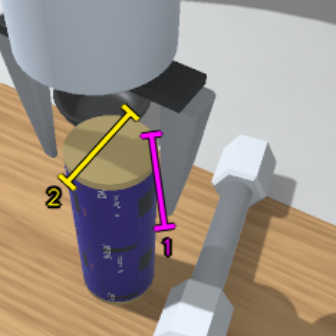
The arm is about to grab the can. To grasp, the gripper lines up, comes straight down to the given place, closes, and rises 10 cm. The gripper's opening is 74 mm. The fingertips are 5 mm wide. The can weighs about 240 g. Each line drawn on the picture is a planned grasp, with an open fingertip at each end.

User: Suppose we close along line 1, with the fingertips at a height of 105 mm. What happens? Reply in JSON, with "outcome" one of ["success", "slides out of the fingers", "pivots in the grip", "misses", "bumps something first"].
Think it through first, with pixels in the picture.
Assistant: Open fingertips: (151, 134) and (164, 227)
Way in: clear.
The fingers overlap it by 29 mm from their tips.
They meet a corner or a slope.
That's too steep for friction to hold.
Answer: {"outcome": "slides out of the fingers"}
